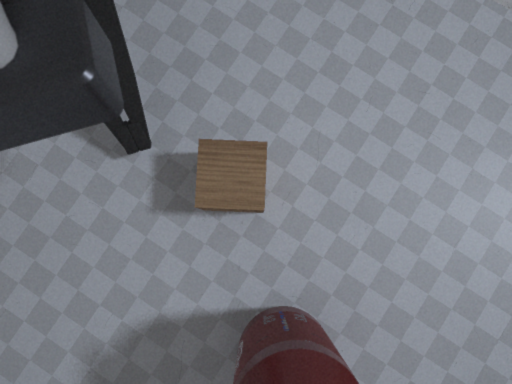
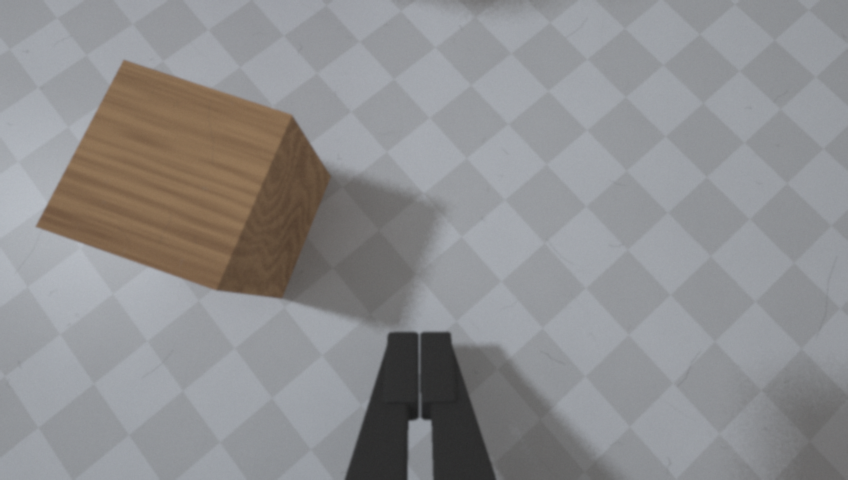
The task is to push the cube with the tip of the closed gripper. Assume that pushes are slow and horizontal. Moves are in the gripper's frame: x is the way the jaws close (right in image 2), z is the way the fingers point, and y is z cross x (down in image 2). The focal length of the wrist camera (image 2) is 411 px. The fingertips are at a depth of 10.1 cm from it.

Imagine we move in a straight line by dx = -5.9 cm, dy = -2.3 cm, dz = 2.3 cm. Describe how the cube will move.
It slides, and turns clockwise by about 45° (seen from above).

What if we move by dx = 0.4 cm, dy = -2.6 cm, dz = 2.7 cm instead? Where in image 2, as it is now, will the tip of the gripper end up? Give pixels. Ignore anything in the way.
(433, 195)
